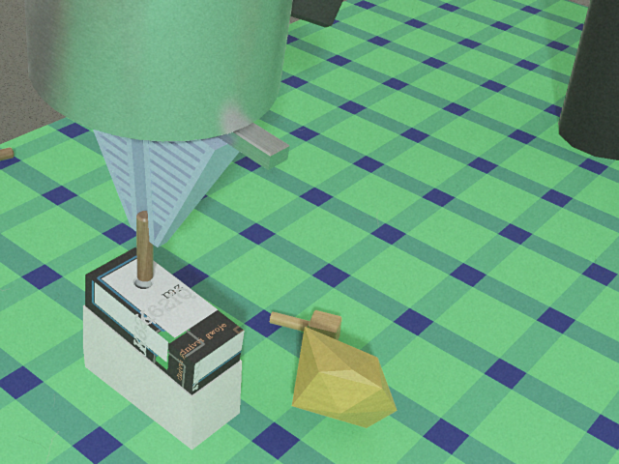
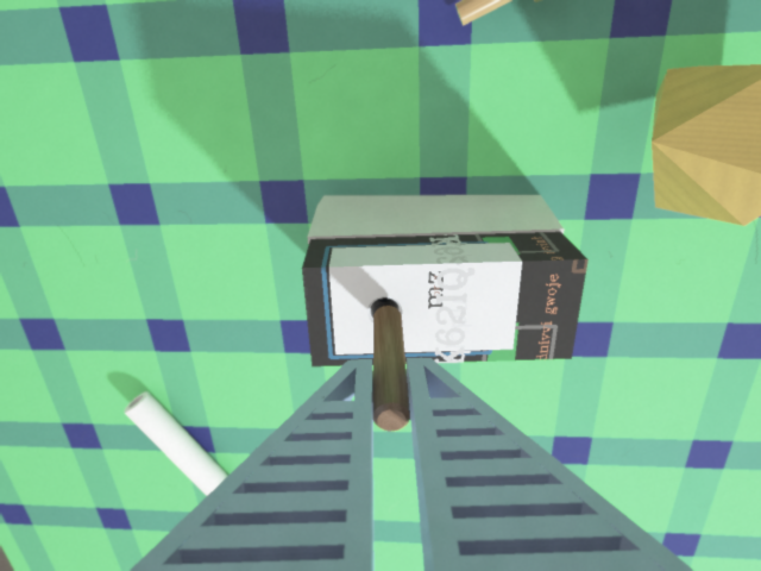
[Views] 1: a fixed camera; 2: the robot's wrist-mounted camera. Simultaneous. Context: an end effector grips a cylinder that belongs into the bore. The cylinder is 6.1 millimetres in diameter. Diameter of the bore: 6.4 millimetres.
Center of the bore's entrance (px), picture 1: (143, 282)
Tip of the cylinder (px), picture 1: (145, 277)
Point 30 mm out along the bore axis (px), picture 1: (146, 221)
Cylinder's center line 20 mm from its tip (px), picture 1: (145, 238)
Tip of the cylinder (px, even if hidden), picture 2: (387, 316)
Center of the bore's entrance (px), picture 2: (384, 311)
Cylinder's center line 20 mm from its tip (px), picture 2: (389, 375)
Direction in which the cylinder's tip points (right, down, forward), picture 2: [-0.01, -0.48, 0.88]
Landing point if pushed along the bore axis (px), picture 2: (387, 310)
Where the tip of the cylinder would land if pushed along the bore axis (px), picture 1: (144, 282)
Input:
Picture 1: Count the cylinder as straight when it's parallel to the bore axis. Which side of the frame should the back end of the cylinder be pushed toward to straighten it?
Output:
Right
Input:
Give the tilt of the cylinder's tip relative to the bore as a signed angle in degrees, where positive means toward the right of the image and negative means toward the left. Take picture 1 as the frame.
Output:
+2°
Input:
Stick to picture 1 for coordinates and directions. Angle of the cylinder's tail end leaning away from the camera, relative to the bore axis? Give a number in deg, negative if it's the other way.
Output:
-1
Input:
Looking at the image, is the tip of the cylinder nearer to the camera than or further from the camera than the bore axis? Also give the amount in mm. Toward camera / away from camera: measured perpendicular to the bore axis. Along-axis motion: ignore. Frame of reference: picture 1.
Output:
0 mm
